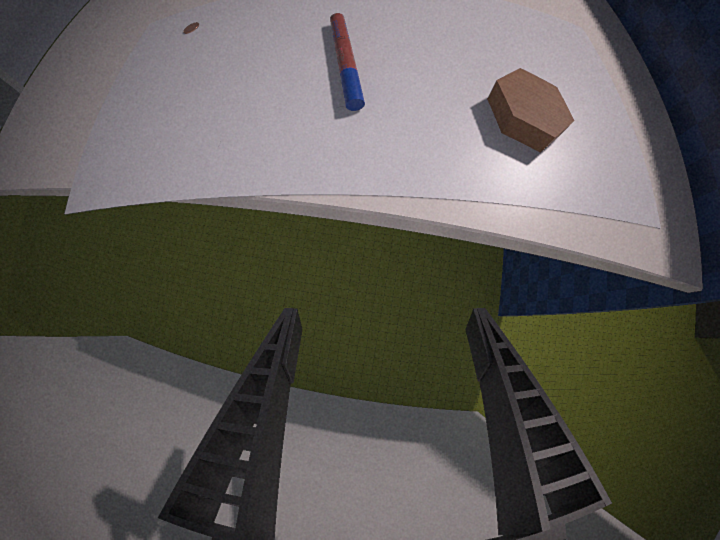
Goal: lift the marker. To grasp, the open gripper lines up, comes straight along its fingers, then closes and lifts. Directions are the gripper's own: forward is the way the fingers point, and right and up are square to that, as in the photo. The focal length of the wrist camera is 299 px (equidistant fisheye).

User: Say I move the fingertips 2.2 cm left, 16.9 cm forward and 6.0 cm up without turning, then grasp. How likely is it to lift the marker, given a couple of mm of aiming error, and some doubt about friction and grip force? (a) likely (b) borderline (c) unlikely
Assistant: c

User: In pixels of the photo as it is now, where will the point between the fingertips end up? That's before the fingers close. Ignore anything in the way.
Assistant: (349, 100)

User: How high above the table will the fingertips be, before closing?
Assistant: 1.8 cm
